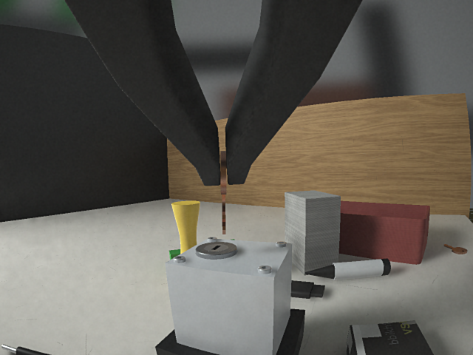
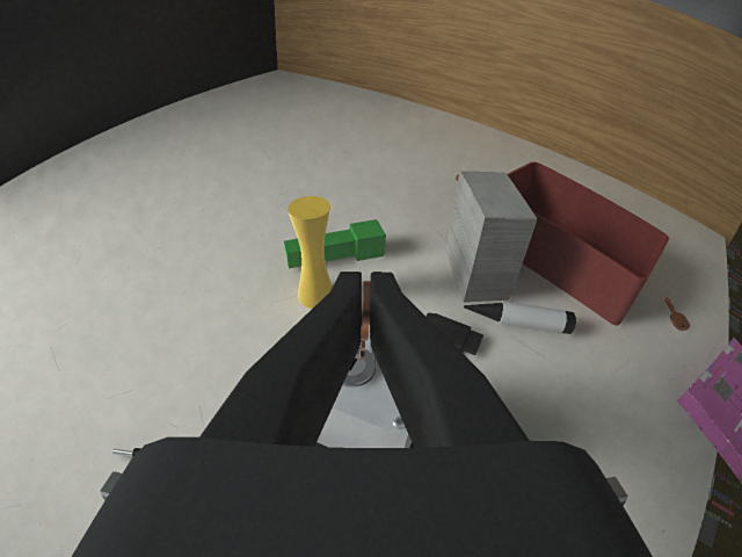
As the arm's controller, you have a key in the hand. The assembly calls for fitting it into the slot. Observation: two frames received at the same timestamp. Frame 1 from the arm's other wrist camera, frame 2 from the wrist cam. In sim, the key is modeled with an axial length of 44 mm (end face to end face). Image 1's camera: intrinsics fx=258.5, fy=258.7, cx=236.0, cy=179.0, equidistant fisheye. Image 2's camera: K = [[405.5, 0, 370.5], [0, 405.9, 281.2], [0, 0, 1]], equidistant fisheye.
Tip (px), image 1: (224, 233)
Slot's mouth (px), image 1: (216, 247)
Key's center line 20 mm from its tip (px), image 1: (223, 197)
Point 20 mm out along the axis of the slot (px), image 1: (214, 212)
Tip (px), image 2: (361, 357)
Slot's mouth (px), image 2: (352, 364)
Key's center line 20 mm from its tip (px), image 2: (363, 330)
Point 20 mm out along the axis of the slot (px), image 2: (351, 338)
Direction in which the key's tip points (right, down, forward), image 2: [-0.06, 0.72, 0.69]
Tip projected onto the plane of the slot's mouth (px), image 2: (361, 367)
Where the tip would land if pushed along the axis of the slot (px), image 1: (224, 248)
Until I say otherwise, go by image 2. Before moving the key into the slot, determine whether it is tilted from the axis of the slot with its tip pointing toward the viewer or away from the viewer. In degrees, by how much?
0°
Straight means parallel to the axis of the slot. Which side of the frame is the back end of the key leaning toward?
Right
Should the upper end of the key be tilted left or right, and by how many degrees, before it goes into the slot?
Left, 2 degrees
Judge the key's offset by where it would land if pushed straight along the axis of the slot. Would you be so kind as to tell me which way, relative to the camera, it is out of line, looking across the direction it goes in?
Toward the camera
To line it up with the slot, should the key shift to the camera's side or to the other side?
the other side
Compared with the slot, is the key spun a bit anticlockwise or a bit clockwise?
anticlockwise
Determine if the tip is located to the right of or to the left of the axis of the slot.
Right
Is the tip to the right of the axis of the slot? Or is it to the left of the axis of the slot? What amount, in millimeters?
4.7 mm right
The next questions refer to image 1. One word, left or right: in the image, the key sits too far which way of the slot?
right
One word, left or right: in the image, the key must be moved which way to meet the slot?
left
